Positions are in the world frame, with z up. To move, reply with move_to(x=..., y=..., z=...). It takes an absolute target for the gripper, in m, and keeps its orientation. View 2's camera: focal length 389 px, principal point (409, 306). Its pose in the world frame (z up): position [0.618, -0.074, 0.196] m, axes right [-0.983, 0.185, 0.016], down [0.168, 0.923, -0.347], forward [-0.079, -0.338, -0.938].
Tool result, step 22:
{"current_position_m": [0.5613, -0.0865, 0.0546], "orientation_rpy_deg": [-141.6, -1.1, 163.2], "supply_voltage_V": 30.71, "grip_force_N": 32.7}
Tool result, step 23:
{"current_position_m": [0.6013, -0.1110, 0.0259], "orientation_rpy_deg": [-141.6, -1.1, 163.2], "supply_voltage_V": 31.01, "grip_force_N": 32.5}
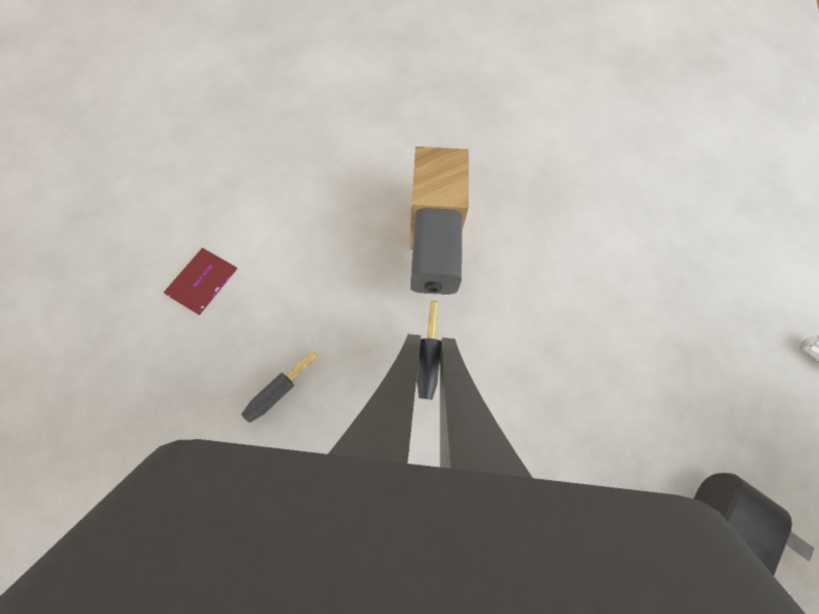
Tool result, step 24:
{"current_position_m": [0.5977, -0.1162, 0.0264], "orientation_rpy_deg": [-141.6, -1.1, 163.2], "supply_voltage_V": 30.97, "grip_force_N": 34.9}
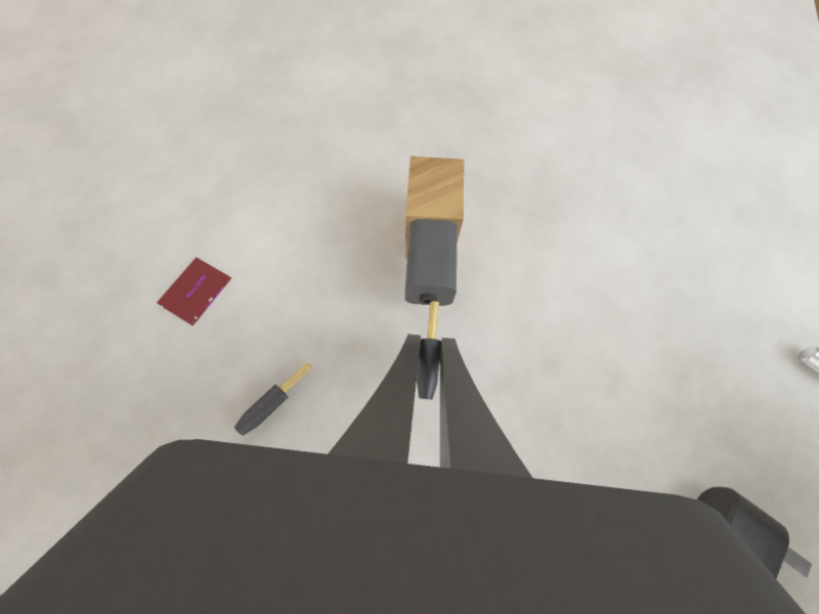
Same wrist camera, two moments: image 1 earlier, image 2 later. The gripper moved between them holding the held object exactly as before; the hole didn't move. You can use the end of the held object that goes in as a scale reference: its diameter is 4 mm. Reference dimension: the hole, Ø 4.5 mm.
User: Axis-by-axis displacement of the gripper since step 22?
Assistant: [0.0364, -0.0297, -0.0282]
